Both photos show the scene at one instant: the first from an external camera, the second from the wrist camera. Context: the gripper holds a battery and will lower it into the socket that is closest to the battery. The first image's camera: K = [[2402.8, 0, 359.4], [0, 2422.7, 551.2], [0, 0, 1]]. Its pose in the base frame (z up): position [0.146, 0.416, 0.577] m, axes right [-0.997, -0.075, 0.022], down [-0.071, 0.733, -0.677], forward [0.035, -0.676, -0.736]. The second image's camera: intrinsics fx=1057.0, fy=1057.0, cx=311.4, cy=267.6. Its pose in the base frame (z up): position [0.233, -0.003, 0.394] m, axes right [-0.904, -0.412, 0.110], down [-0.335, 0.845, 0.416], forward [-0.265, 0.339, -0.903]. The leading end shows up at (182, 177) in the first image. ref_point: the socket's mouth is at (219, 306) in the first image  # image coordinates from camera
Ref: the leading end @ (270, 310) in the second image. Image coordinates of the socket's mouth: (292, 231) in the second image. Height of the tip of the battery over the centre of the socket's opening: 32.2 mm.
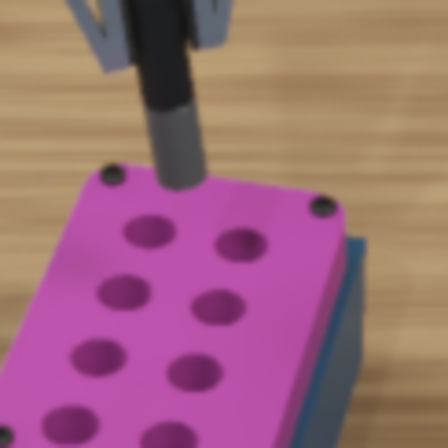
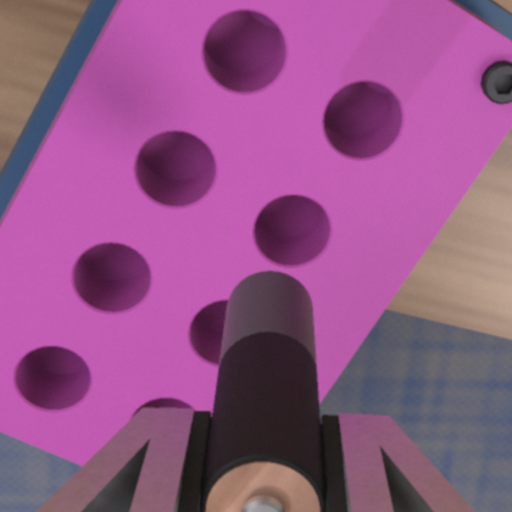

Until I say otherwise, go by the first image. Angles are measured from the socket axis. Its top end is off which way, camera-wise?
Away from the camera.
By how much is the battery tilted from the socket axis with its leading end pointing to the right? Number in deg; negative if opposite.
6
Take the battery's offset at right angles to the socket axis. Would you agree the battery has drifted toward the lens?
No
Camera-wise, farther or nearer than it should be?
Farther
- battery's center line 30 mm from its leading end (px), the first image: (159, 45)
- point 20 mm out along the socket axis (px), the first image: (216, 230)
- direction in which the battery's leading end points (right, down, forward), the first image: [0.09, 0.71, 0.70]
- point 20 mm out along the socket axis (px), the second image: (306, 289)
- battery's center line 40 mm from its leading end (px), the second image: (263, 486)
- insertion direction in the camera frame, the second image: [-0.11, -0.42, 0.90]
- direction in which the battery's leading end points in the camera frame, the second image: [-0.02, -0.34, 0.94]
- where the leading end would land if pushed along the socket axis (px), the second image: (253, 212)
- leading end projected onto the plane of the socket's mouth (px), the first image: (187, 302)
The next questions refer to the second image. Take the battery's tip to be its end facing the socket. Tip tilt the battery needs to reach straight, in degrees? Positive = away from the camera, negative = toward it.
-6°
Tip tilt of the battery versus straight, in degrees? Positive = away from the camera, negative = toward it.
+6°
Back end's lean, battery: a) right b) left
b
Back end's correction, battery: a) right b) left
a
